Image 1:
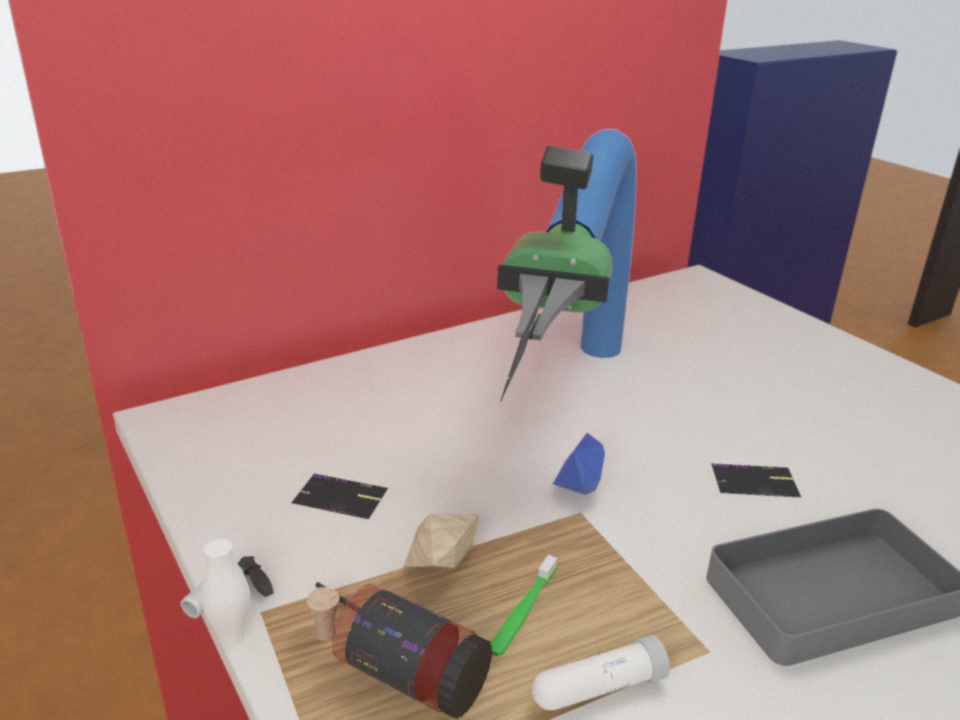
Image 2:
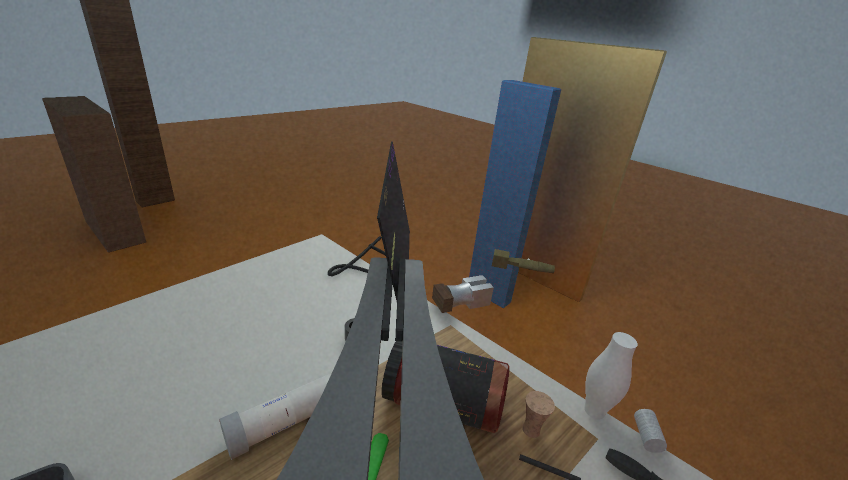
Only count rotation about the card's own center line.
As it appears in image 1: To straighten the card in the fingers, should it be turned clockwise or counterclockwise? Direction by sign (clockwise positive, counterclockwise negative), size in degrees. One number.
-13
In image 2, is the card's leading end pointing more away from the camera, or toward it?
Away
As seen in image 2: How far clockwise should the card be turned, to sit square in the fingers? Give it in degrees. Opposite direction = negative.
13
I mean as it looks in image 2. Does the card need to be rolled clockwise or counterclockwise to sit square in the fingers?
Clockwise
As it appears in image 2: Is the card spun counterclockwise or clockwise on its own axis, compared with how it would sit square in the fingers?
Counterclockwise
